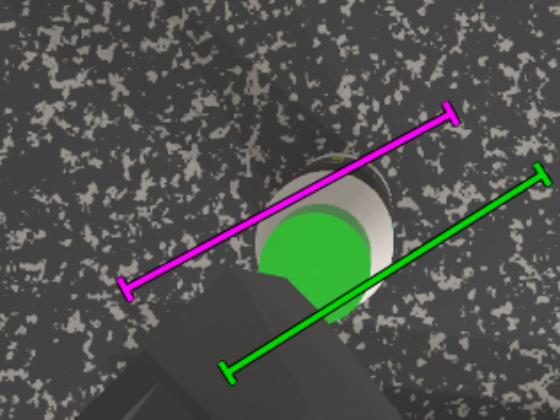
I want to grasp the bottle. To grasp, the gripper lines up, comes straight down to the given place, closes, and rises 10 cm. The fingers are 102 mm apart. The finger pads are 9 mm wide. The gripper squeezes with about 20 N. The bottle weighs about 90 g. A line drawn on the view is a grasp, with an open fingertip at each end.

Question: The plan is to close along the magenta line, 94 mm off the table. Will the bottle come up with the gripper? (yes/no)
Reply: no
